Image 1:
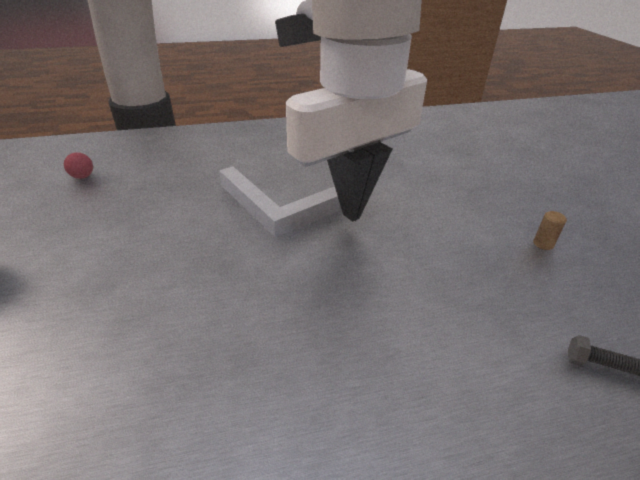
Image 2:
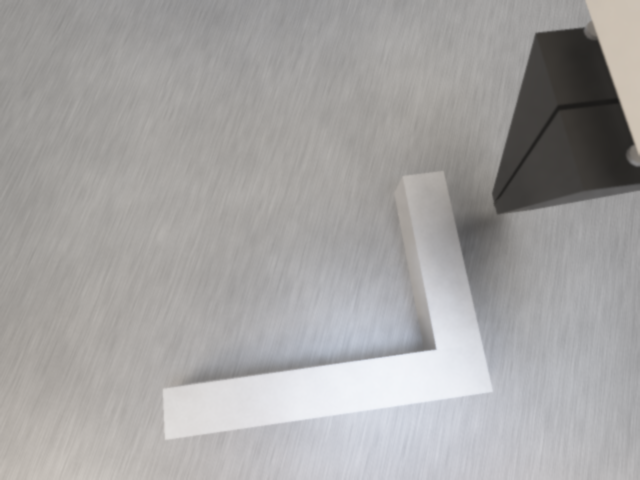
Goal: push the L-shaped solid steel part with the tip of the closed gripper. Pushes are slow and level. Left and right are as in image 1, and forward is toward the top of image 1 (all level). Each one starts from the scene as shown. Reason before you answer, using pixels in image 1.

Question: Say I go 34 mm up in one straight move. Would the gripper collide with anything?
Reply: Path of the gripper's tip: [351, 217] to [353, 189]
Height above the table: 11 mm to 45 mm
Nothing is in the way.
Answer: No.

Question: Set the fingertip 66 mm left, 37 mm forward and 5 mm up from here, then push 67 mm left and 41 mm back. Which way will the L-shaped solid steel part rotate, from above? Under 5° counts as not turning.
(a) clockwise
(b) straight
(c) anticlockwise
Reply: Center of mass: [274, 202]
Path: [287, 193] to [217, 214]
Looking along the push, its line passes 1 mm right of the center of mass.
That leaves almost no lever to turn it.
Answer: b

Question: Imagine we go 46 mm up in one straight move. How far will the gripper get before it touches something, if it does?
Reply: Path of the gripper's tip: [351, 217] to [354, 178]
Height above the table: 11 mm to 57 mm
Nothing is in the way.
Answer: All the way

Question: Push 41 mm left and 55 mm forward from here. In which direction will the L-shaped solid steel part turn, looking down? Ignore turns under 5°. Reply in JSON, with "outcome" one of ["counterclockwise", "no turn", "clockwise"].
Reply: Center of mass: [274, 202]
Path: [351, 217] to [311, 188]
Looking along the push, its line passes 48 mm right of the center of mass.
Pushing on the right turns it counterclockwise.
Answer: {"outcome": "counterclockwise"}

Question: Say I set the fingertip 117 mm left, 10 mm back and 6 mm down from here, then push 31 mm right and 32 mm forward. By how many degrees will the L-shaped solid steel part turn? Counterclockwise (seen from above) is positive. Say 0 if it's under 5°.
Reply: Center of mass: [274, 202]
Path: [234, 226] to [268, 208]
Looking along the push, its line passes 1 mm left of the center of mass.
That leaves almost no lever to turn it.
Answer: 0

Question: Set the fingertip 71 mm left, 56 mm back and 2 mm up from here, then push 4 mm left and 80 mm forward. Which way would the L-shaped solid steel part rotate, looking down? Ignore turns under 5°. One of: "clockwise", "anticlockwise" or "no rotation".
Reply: Center of mass: [274, 202]
Path: [276, 251] to [278, 201]
Looking along the push, its line passes 4 mm right of the center of mass.
That leaves almost no lever to turn it.
Answer: no rotation
